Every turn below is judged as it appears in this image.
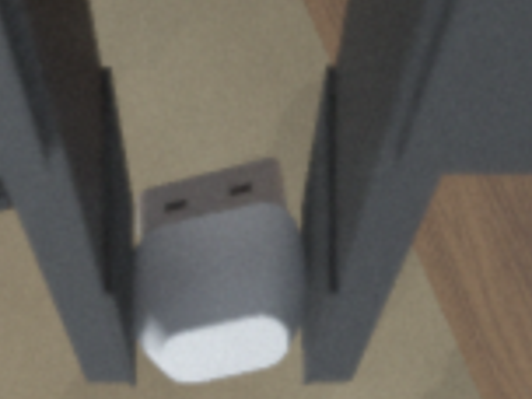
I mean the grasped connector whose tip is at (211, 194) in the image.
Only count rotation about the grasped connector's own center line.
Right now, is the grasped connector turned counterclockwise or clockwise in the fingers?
Counterclockwise
